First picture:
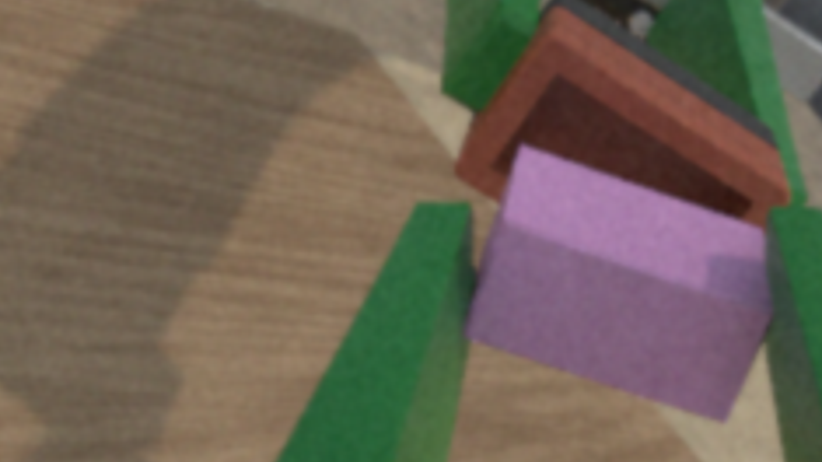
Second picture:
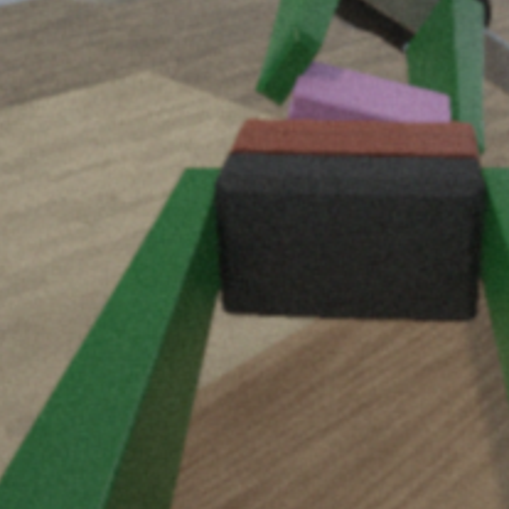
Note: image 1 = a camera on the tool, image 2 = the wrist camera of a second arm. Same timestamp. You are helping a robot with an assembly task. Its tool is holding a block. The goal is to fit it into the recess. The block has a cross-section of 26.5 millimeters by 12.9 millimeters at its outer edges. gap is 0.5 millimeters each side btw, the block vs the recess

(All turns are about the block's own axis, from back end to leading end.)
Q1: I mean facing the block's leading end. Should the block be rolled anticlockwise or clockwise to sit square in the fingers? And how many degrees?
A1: 19° clockwise

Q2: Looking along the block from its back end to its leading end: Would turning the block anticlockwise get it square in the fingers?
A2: yes

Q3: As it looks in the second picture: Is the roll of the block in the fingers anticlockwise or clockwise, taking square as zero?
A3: anticlockwise

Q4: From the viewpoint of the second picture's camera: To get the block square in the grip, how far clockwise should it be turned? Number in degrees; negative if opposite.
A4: 19
